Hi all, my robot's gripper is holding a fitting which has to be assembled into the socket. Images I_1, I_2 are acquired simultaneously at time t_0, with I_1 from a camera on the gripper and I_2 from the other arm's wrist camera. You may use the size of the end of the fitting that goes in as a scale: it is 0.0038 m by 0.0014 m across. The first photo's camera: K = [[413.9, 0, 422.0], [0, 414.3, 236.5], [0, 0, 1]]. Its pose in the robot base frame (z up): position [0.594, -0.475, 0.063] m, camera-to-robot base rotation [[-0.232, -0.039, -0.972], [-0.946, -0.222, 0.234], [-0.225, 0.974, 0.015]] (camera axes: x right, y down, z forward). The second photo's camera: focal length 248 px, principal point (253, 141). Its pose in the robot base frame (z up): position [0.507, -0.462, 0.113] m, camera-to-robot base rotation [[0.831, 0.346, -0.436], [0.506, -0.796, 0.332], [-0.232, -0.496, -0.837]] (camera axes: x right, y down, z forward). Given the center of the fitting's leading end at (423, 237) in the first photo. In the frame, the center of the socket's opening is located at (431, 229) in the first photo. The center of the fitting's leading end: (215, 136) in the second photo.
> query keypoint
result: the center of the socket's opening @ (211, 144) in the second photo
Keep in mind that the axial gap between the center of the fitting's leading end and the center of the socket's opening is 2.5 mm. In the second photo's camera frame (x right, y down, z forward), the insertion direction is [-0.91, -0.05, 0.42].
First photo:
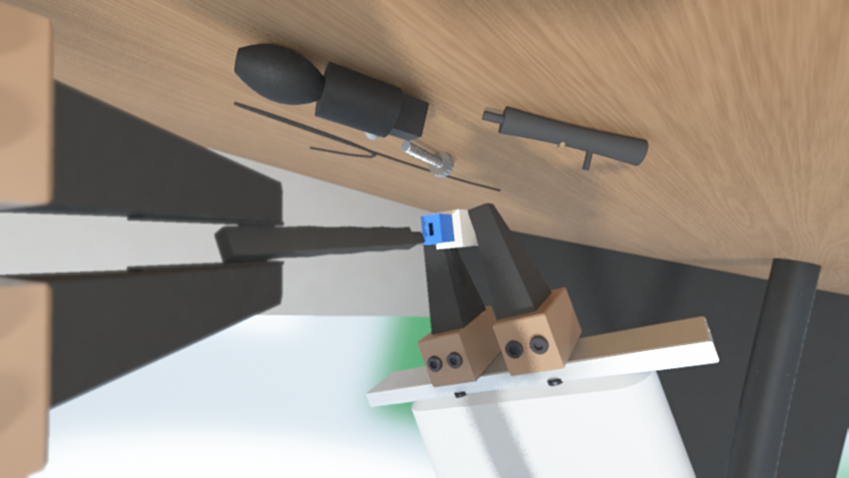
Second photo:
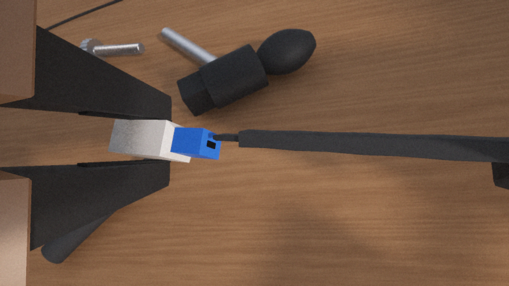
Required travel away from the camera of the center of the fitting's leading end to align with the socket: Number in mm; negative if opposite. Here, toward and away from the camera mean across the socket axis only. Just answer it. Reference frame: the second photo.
2.0

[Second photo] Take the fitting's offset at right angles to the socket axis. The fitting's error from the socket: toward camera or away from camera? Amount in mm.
Toward camera, 2.0 mm.

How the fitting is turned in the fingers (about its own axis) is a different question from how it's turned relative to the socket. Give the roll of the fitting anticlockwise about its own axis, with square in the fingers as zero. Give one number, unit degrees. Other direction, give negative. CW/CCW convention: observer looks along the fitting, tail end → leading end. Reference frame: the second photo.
26

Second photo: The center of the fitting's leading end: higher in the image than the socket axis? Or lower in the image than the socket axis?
Higher

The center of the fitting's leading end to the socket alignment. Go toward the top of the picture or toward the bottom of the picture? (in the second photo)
Down

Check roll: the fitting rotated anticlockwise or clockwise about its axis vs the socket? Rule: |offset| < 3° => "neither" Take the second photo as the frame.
Anticlockwise

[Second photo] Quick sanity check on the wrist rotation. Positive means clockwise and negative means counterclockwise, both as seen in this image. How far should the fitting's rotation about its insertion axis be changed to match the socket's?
20°
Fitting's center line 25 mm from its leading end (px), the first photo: (372, 239)
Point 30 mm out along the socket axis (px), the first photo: (370, 229)
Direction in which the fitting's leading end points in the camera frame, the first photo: [0.51, -0.02, 0.86]
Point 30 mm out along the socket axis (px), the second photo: (331, 152)
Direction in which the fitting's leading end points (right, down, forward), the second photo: [-0.91, -0.05, 0.42]
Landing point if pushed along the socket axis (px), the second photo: (207, 136)
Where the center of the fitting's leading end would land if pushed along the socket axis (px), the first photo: (427, 237)
